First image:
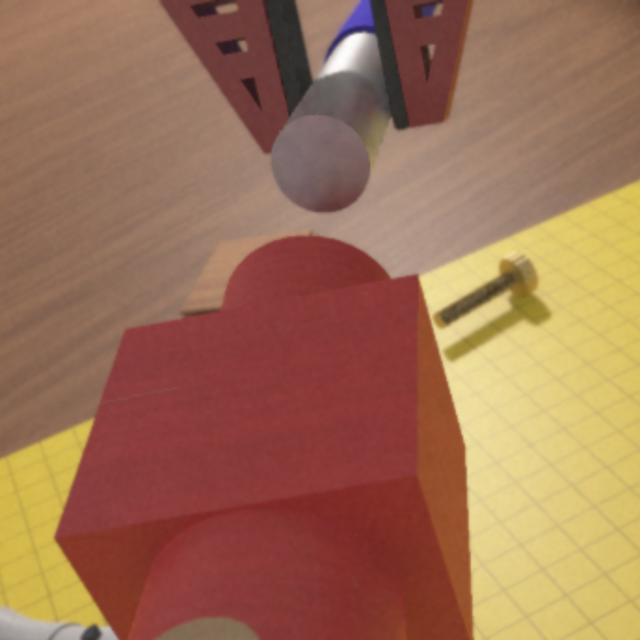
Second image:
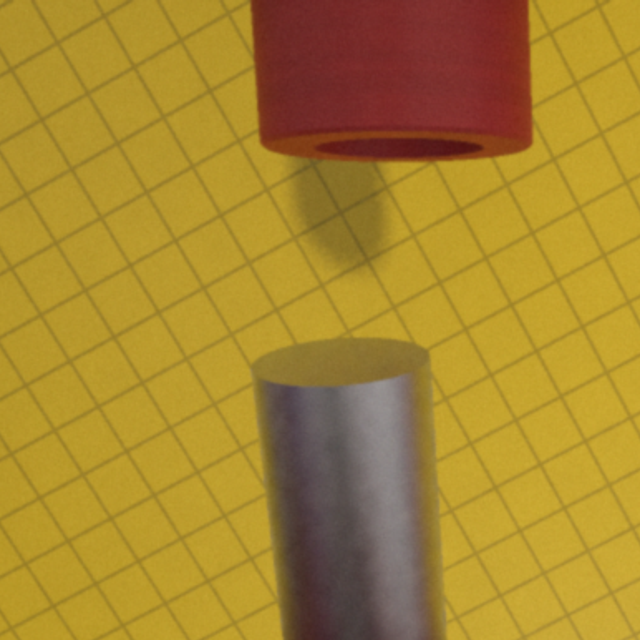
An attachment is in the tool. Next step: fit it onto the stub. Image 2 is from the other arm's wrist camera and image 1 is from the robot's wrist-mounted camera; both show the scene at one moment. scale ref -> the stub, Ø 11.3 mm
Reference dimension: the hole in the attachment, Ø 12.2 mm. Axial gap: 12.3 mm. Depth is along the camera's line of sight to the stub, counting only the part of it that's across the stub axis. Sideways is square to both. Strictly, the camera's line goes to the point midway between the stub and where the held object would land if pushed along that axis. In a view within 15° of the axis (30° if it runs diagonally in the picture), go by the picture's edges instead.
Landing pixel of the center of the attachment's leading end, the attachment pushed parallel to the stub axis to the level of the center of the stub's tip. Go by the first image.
(329, 269)
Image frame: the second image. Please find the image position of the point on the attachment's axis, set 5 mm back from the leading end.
(396, 77)
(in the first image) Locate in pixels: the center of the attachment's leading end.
(313, 311)
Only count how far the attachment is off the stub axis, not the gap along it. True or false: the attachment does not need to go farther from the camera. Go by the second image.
True
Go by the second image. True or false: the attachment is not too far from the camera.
False
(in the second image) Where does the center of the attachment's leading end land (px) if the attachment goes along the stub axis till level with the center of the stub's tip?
(410, 314)
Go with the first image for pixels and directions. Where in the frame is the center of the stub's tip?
(320, 165)
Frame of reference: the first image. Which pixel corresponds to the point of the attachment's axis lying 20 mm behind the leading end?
(298, 428)
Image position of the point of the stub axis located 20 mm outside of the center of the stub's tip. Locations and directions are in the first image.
(291, 223)
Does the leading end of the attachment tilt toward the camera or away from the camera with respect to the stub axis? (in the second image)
toward
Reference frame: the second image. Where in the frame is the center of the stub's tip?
(342, 359)
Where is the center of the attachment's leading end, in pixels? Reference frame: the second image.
(400, 148)
